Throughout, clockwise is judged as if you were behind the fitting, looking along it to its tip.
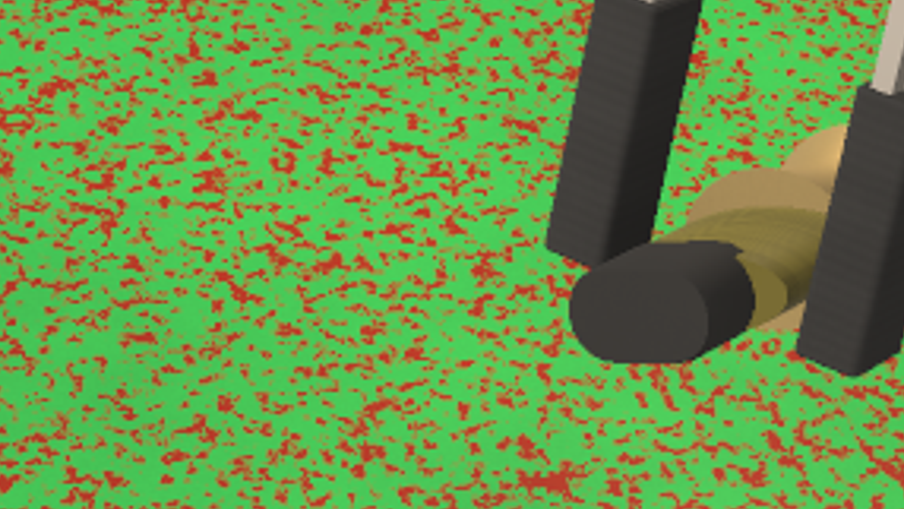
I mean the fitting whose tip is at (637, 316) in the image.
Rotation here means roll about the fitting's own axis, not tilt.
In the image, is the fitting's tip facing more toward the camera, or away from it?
Toward
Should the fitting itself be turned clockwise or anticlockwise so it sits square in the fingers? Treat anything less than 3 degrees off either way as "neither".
Anticlockwise
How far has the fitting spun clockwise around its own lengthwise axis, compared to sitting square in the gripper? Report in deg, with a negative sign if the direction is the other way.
+22
